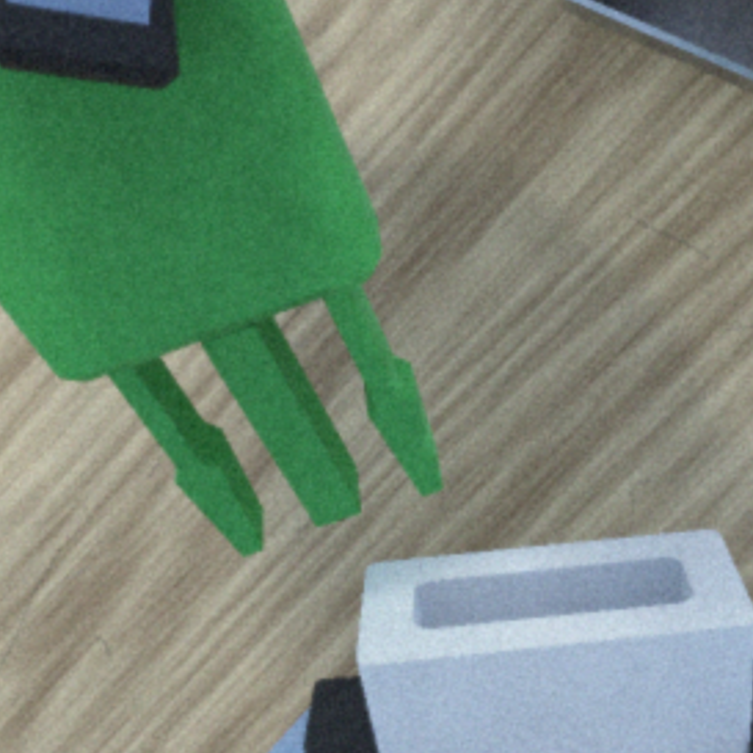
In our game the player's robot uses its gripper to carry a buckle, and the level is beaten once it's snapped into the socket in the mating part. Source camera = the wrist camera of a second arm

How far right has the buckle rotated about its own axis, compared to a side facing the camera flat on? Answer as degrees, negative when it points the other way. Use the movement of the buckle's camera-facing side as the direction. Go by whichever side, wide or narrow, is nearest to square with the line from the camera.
-17

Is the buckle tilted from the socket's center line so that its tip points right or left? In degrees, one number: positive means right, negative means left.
14

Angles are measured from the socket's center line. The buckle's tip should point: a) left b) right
a

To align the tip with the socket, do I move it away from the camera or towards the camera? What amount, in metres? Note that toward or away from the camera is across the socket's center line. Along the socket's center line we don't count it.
0.0143 m towards

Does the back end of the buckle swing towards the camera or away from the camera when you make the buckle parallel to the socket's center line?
Away

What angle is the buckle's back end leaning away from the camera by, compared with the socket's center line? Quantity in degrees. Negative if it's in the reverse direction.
-15

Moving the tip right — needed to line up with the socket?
Yes

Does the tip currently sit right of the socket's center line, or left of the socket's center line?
Left

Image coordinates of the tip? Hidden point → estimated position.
(339, 501)

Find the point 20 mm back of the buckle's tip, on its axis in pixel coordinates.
(207, 278)

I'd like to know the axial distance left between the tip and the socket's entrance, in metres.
0.0029

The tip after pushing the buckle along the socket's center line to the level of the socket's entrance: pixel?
(347, 533)

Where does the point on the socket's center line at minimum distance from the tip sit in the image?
(548, 557)
